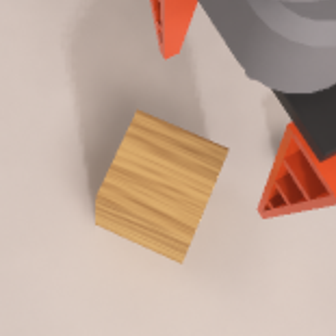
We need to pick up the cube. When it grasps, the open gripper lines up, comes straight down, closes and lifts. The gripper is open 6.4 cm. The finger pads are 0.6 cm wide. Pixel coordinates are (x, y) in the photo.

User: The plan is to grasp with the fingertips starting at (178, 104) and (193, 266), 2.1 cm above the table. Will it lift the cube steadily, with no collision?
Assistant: Yes
